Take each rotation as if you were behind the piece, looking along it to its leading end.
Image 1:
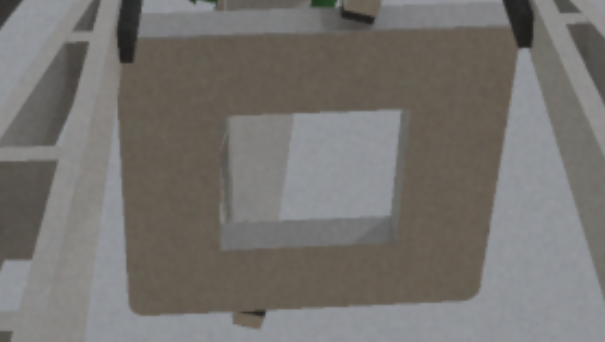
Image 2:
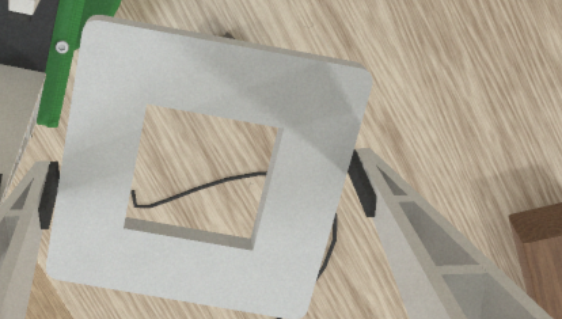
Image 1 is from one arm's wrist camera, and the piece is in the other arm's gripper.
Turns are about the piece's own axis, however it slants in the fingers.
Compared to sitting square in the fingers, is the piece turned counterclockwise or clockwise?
clockwise
